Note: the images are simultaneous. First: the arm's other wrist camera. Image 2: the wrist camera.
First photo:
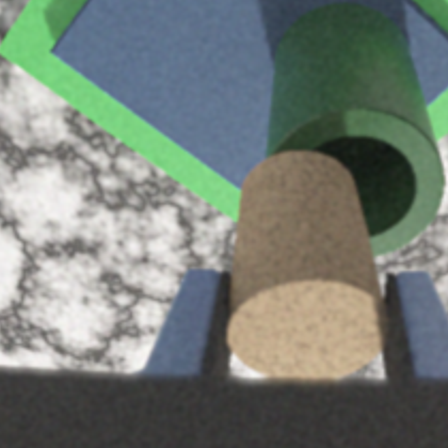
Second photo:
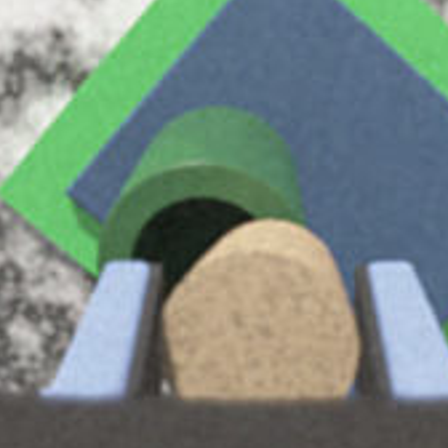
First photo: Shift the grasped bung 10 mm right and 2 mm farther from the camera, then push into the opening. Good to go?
Not yet. Swing the grasped bung's tail end 3° left and 7° closer to the camera, pivoting on its leading end. Then make that move, and push it straight in.
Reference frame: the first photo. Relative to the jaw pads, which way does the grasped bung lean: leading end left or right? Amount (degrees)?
left, 4°
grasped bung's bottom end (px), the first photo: [297, 197]
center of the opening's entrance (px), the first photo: [354, 189]
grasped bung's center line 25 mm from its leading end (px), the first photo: [307, 312]
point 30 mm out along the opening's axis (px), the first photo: [365, 309]
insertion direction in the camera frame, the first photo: [0.00, -0.56, 0.83]
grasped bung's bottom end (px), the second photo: [271, 287]
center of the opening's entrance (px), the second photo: [203, 268]
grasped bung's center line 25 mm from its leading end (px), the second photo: [259, 338]
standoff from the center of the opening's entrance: 4 mm
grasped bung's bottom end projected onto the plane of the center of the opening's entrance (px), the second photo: [270, 277]
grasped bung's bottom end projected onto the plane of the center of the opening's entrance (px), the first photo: [298, 182]
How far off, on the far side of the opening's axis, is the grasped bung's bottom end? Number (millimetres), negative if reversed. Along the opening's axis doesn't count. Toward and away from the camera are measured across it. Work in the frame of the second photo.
1
